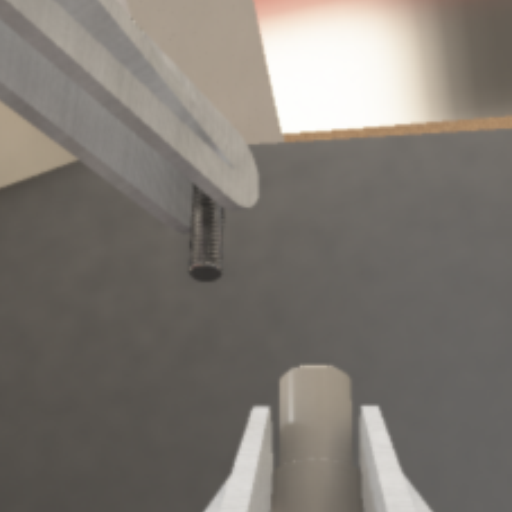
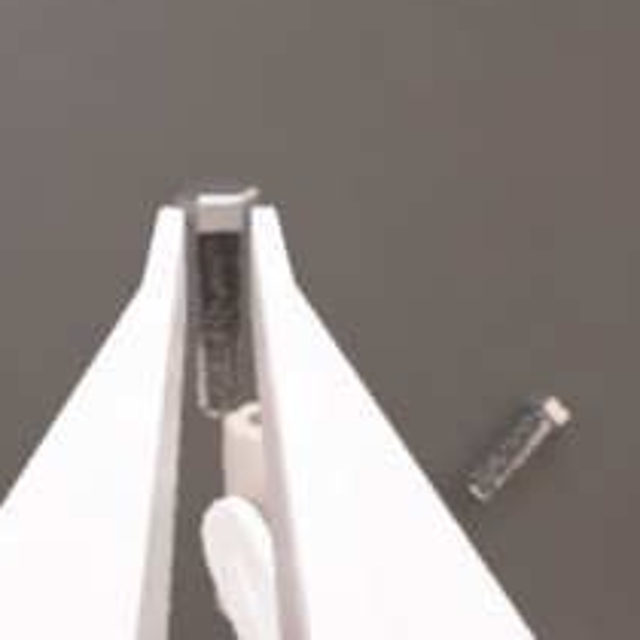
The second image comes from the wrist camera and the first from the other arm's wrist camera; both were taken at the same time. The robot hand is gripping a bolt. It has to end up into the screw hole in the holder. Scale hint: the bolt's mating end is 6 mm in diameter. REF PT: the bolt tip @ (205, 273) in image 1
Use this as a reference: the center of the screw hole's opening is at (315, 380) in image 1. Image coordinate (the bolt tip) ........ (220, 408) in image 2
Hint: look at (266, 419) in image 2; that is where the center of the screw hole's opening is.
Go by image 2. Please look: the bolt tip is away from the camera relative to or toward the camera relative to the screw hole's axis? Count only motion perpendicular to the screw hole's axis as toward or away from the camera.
toward
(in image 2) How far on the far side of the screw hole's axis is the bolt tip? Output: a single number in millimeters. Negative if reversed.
-24.7
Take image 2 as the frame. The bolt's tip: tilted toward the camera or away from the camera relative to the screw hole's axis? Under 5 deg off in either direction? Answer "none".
none
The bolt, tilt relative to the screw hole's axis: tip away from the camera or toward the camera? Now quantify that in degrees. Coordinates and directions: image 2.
0 deg
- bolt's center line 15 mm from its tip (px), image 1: (208, 204)
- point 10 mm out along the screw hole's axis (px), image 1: (314, 334)
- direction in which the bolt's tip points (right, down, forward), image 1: [0.02, 0.91, -0.41]
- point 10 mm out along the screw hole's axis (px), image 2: (266, 359)
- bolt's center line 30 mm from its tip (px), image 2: (217, 190)
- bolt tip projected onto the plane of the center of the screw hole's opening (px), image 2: (221, 493)
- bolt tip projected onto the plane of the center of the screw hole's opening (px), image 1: (202, 336)
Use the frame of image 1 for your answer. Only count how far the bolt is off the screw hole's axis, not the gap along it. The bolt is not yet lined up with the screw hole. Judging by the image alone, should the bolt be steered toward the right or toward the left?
Toward the right
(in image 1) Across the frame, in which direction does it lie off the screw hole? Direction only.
left
